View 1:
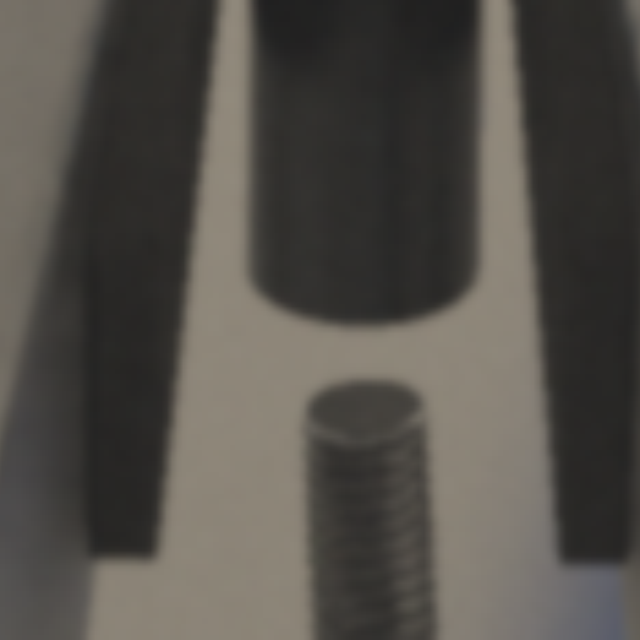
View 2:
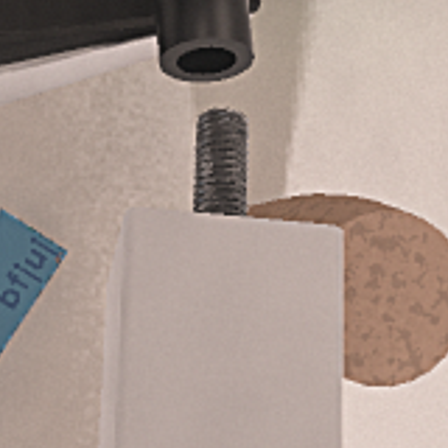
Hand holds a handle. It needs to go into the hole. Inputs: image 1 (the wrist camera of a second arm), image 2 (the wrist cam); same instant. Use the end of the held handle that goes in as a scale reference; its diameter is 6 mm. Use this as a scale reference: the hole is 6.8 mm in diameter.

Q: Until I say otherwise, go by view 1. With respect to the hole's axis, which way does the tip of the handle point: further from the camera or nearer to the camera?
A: further
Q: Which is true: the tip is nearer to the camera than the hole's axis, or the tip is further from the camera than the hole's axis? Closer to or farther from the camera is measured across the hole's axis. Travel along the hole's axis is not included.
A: further
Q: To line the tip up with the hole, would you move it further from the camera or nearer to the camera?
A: nearer
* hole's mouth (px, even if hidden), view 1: (362, 263)
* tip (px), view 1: (364, 405)
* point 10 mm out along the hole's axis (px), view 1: (359, 476)
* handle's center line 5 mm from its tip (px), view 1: (369, 517)
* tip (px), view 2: (222, 119)
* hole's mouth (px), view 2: (206, 61)
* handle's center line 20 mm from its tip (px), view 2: (218, 287)
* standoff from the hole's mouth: 7 mm
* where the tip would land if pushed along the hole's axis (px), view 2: (217, 60)
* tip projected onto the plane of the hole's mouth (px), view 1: (366, 249)
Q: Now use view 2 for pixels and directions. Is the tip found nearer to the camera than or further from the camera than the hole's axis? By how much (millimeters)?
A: 0 mm
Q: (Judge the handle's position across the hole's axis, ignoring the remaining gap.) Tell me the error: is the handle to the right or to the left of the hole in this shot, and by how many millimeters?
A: To the right, 1 millimeter
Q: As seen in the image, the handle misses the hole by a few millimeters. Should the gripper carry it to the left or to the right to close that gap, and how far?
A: To the left, 1 mm
